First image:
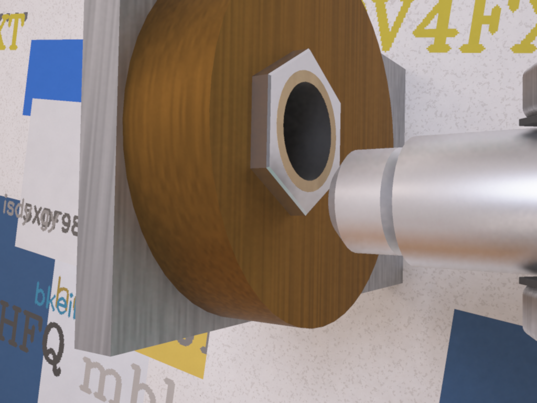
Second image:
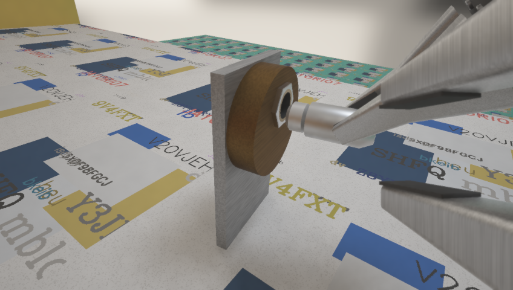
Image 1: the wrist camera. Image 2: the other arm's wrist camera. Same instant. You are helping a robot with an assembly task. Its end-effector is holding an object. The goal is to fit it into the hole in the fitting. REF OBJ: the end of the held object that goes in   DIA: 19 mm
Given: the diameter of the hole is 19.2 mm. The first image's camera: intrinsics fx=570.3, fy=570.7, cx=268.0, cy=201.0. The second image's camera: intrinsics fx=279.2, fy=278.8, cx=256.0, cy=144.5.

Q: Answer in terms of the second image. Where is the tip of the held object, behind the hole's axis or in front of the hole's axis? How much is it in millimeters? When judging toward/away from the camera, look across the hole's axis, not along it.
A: In front, 12.3 mm

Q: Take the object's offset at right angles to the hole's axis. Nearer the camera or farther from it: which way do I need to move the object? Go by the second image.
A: Farther from it.

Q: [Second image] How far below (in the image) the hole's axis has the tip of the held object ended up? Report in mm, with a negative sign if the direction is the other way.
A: 5.7
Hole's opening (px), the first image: (308, 131)
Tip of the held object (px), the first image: (345, 201)
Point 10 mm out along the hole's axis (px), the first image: (356, 128)
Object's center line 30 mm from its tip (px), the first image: (517, 201)
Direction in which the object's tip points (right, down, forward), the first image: [-0.82, 0.00, 0.58]
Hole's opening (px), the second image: (285, 105)
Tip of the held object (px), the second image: (289, 115)
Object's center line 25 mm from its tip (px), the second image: (326, 122)
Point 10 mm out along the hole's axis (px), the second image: (299, 108)
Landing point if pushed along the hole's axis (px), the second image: (277, 112)
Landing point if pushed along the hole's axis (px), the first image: (308, 201)

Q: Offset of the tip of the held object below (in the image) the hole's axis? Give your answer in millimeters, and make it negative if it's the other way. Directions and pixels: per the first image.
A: 13.5
